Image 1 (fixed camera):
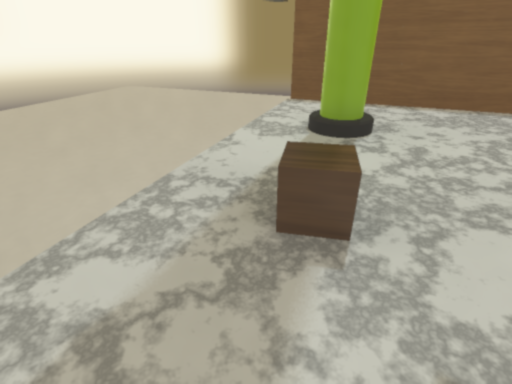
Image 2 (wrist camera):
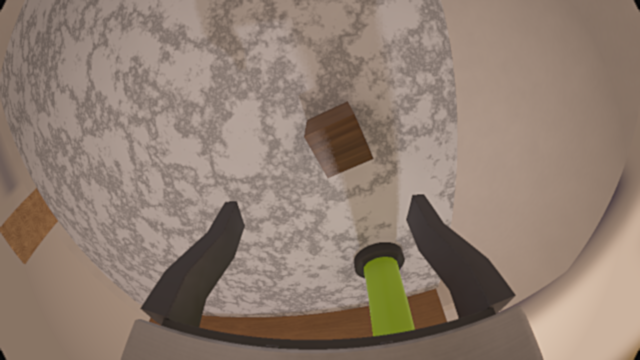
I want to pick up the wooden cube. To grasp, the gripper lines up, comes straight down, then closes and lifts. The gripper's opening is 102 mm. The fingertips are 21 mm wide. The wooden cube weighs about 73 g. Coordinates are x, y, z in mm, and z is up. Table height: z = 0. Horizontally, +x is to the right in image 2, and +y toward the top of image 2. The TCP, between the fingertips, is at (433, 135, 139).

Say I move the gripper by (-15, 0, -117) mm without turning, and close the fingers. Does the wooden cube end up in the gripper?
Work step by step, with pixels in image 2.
Open fingertips: (259, 139) and (356, 135)
Their height above the table: 22 mm
Way in: a finger hits the wooden cube at (361, 155).
Answer: No
